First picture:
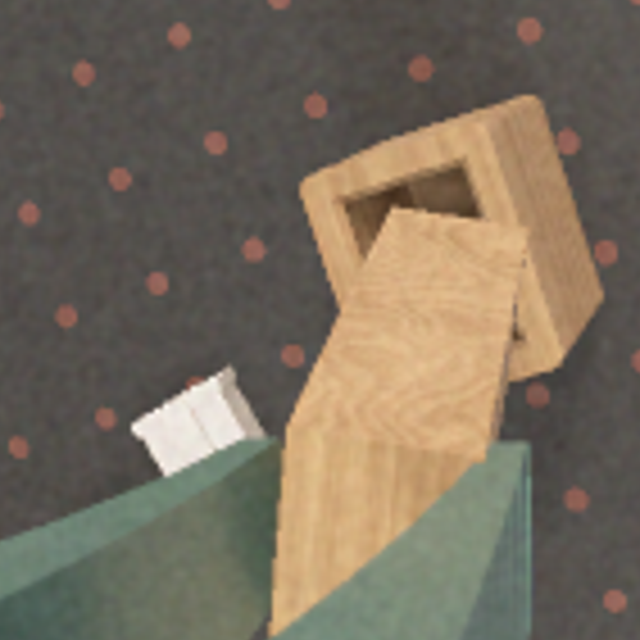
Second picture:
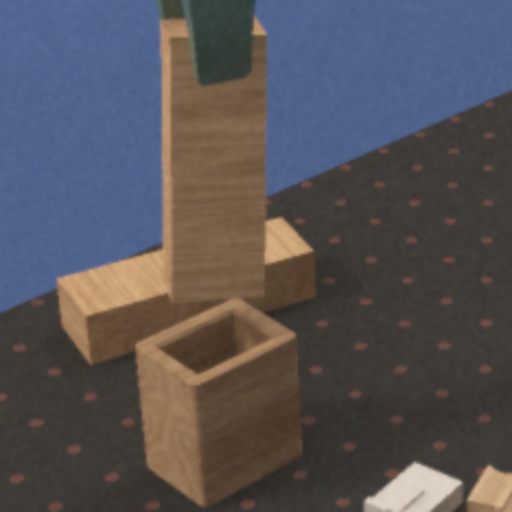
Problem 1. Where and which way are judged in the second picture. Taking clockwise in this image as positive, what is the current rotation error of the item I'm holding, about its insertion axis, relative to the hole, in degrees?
+28°
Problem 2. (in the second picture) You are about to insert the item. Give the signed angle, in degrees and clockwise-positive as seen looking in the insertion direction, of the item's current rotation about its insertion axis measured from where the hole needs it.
+28°
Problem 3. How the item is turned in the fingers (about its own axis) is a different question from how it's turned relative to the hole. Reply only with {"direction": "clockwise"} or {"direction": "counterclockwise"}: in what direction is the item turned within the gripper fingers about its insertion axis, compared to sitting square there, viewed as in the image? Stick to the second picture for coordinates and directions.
{"direction": "clockwise"}
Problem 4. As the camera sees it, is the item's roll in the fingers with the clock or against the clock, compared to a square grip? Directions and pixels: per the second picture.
with the clock
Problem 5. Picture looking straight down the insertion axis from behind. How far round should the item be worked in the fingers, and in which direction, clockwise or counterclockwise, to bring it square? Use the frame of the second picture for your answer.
11° counterclockwise
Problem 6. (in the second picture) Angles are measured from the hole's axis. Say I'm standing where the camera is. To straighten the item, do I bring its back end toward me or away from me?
Toward
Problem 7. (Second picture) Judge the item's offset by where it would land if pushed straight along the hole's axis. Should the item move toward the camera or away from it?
toward
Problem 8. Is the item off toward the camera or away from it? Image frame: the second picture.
away
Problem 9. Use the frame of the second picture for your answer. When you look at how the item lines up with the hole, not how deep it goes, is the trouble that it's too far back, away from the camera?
Yes
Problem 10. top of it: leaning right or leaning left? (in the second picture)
right
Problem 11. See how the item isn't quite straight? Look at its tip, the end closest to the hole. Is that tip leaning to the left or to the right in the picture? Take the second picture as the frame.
Left
